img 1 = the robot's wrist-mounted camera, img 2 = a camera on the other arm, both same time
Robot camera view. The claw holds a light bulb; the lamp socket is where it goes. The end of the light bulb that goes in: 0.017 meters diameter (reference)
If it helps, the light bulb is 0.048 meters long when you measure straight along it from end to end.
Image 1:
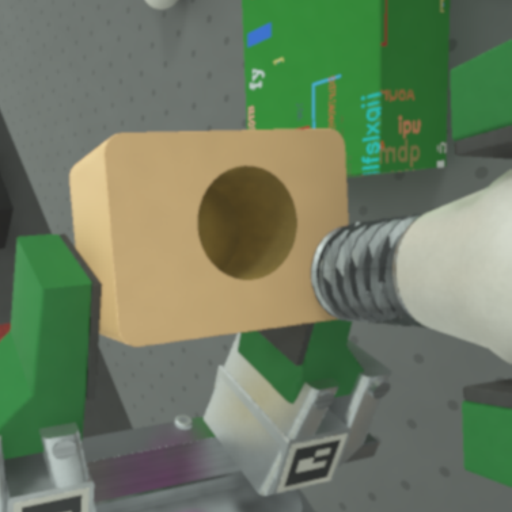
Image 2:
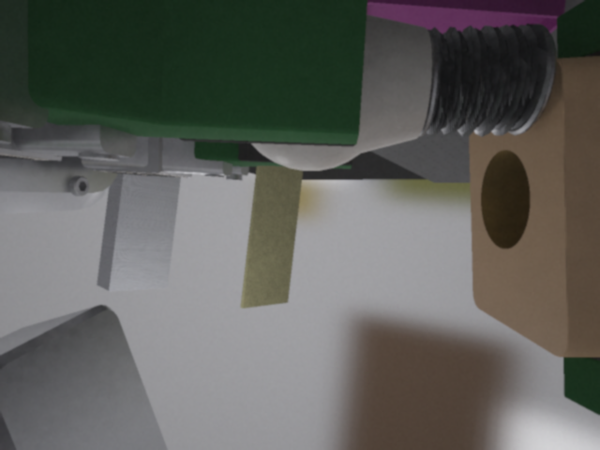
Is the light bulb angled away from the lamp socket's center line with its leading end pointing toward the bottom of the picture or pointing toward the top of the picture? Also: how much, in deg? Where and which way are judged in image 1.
1 degree down
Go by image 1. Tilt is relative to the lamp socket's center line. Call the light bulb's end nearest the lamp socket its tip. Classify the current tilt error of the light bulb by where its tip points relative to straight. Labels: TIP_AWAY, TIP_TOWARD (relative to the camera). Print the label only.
TIP_TOWARD
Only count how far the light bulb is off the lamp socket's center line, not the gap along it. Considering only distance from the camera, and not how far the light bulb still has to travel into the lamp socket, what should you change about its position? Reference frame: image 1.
Move it closer to the camera
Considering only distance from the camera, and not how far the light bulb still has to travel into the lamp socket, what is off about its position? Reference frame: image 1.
It is too far from the camera
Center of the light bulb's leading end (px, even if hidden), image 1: (347, 273)
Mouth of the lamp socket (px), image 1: (248, 223)
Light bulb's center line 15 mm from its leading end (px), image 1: (429, 270)
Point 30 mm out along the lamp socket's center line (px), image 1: (414, 196)
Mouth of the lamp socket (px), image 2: (502, 199)
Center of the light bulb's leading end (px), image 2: (526, 81)
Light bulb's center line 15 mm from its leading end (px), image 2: (430, 85)
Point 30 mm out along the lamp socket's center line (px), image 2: (342, 205)
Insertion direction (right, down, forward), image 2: [1.00, -0.03, -0.08]
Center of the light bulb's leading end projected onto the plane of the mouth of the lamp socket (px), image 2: (529, 81)
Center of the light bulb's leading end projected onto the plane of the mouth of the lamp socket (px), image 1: (345, 273)
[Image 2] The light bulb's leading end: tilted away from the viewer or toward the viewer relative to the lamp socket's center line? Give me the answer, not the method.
Toward
